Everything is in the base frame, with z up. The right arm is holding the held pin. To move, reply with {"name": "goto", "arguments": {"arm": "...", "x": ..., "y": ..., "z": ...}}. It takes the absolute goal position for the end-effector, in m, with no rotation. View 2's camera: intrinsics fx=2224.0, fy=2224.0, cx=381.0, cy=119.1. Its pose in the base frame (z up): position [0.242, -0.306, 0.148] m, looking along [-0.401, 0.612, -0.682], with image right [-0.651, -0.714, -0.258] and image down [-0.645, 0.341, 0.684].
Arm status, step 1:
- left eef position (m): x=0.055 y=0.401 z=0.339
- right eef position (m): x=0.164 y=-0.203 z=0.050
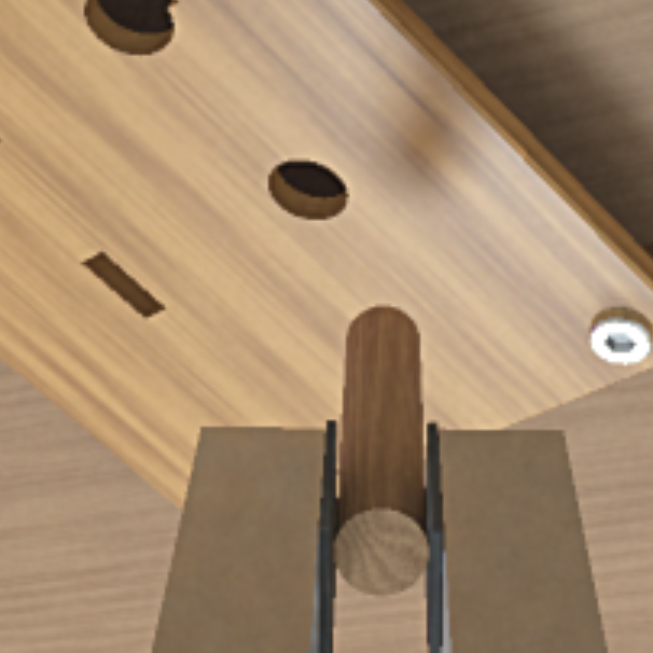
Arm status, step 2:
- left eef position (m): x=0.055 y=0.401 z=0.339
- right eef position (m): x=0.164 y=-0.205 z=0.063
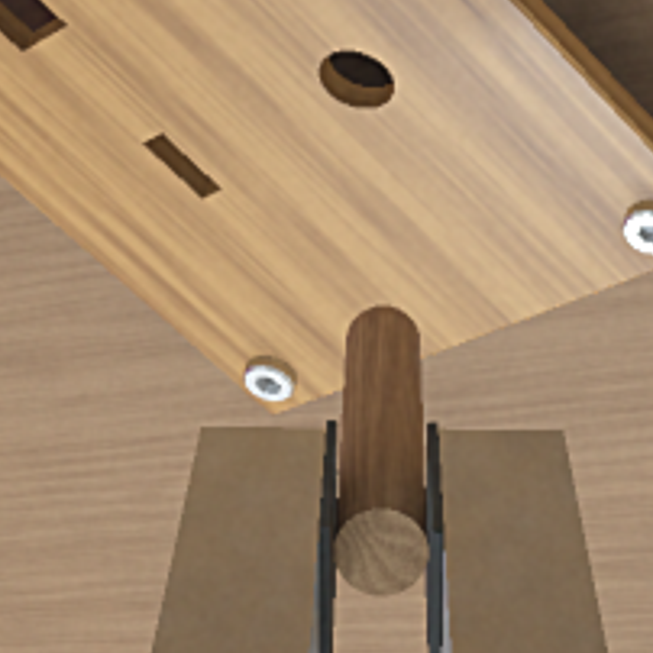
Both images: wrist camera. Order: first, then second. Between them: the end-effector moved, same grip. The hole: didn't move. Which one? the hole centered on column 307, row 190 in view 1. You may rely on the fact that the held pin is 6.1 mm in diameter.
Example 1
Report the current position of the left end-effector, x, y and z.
x=0.055 y=0.401 z=0.339
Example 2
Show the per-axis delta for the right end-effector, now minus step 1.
x=0.000 y=-0.002 z=0.013
